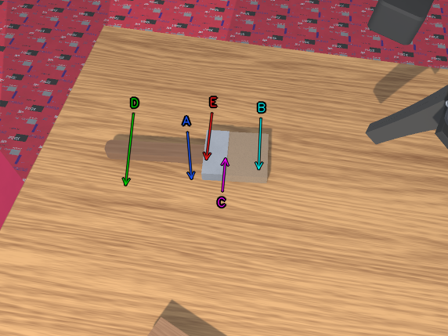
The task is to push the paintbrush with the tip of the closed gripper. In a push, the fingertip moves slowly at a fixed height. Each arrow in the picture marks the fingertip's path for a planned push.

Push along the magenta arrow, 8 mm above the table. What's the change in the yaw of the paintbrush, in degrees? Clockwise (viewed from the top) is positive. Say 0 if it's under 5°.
-15
